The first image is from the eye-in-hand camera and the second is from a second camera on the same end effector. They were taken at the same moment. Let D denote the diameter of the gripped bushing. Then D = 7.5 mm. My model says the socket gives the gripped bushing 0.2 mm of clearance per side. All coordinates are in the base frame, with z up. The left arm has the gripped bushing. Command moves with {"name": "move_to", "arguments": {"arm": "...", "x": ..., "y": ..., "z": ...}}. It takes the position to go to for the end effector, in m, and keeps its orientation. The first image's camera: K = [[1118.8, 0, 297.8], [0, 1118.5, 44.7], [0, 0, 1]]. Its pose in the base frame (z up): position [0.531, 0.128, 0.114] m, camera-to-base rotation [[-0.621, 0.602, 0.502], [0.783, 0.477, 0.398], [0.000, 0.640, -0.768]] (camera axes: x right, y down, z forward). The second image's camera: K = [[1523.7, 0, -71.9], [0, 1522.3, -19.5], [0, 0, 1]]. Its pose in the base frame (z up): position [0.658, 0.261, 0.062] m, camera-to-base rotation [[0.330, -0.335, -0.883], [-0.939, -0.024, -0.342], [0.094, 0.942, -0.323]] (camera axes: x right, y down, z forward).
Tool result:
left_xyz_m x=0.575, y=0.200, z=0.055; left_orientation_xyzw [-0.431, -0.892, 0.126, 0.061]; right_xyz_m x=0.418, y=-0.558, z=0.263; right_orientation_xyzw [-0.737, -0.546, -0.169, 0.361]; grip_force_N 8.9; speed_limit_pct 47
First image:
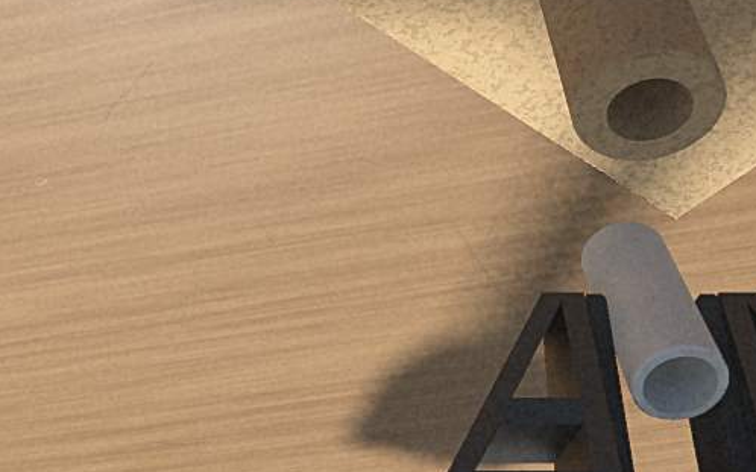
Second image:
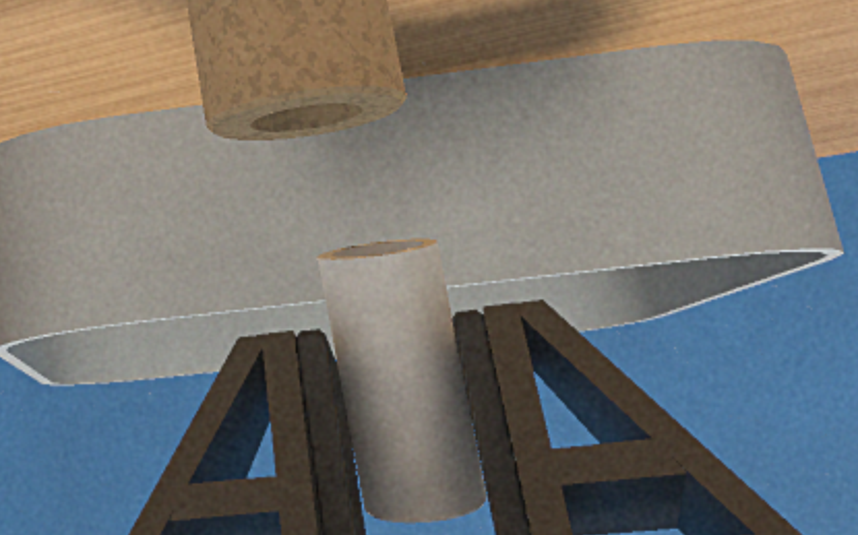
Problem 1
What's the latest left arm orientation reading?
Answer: [-0.431, -0.892, 0.126, 0.061]
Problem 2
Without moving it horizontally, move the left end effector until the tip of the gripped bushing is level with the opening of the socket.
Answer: {"name": "move_to", "arguments": {"arm": "left", "x": 0.575, "y": 0.200, "z": 0.044}}
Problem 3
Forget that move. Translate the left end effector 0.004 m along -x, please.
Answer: {"name": "move_to", "arguments": {"arm": "left", "x": 0.571, "y": 0.200, "z": 0.055}}
